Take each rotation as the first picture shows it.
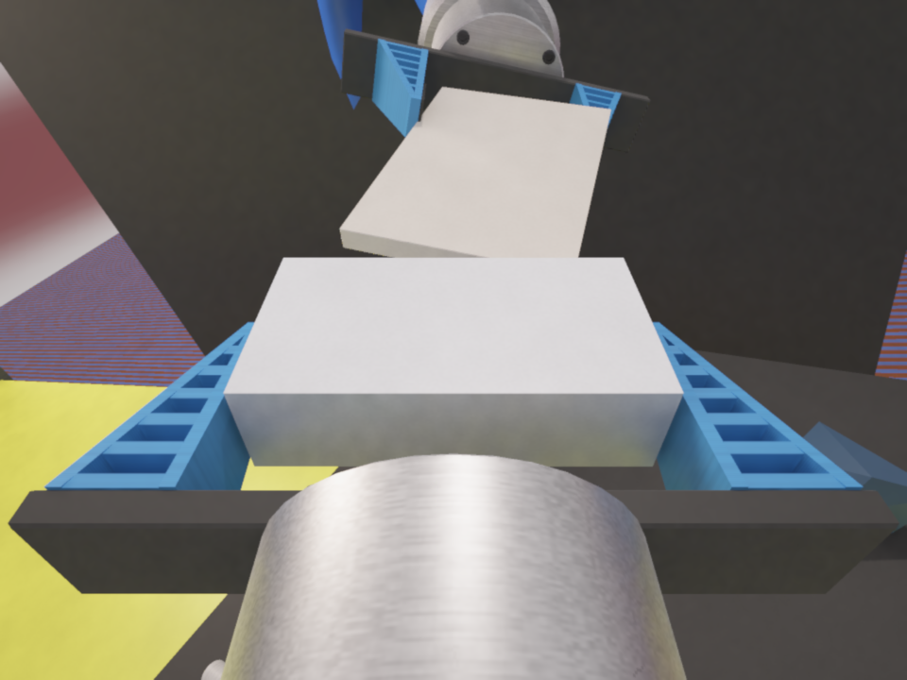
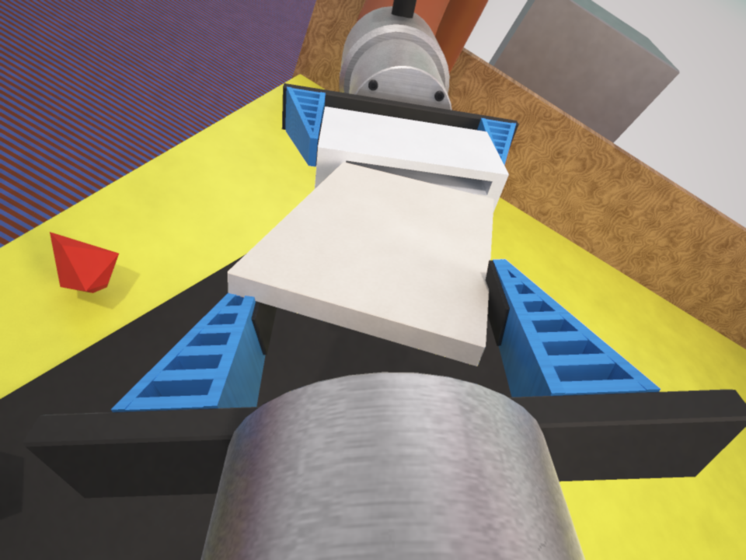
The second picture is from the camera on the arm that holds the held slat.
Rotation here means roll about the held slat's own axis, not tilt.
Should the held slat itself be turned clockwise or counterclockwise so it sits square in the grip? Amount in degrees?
12 degrees clockwise
